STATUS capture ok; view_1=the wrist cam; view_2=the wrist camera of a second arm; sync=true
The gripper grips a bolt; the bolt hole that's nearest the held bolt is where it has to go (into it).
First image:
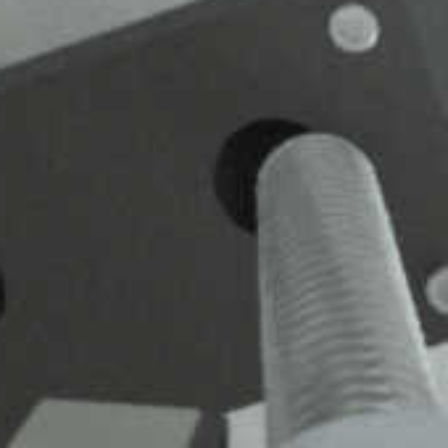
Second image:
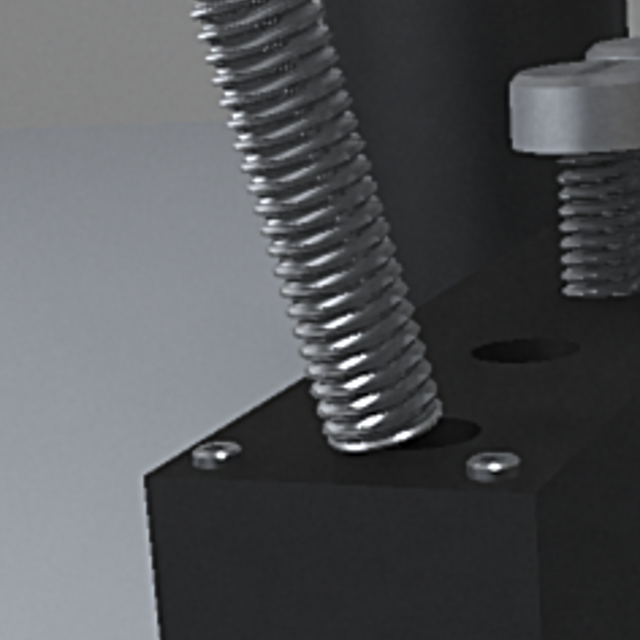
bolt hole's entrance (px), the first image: [275, 179]
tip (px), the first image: [316, 187]
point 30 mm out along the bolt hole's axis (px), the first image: [193, 284]
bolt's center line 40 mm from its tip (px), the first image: [348, 387]
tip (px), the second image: [386, 428]
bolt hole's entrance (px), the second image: [418, 432]
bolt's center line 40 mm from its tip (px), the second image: [265, 39]
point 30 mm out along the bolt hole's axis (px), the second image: [400, 131]
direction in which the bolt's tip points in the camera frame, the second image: [0.32, 0.88, 0.36]
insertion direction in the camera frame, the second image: [0.09, 0.96, 0.28]
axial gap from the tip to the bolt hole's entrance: 0.0015 m
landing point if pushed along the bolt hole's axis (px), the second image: [387, 443]
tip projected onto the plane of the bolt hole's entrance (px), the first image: [319, 183]

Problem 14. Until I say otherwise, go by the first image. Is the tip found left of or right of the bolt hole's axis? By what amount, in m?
right, 0.0044 m

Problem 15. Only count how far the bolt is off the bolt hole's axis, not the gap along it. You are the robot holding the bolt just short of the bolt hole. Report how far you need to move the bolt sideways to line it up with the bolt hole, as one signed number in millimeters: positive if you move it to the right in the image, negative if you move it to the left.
-4.4 mm

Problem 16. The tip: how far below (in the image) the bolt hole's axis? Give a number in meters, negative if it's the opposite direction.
+0.0004

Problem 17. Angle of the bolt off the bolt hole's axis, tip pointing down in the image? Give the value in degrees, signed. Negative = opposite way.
-5

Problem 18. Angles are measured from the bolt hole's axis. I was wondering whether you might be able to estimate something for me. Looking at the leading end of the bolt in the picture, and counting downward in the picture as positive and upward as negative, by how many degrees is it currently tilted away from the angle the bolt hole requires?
-5°
